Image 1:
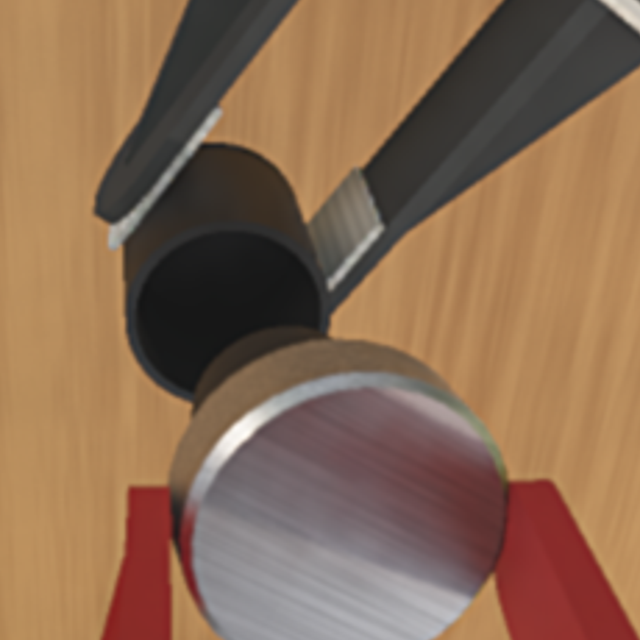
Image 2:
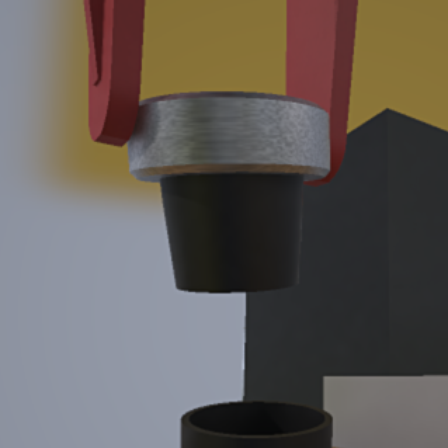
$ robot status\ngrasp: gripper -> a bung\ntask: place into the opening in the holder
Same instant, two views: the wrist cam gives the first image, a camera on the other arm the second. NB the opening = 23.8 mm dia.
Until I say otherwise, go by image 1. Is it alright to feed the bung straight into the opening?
No. Tilt the bung's tail end 8° left and 4° to the far side, pivoting on its leading end. Shift the bung 3.7 mm left and 1.5 mm to the near side. Then guide it straight in.
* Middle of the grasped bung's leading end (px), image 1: [281, 412]
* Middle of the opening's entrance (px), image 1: [228, 317]
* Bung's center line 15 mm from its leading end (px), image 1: [315, 473]
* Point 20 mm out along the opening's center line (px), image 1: [243, 394]
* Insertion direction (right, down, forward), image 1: [-0.06, -0.45, 0.89]
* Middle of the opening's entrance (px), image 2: [258, 416]
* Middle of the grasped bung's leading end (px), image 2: [238, 284]
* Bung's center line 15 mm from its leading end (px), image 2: [233, 194]
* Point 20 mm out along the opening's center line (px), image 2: [260, 303]
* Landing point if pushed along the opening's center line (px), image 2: [235, 418]
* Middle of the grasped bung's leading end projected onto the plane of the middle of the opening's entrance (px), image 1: [259, 322]
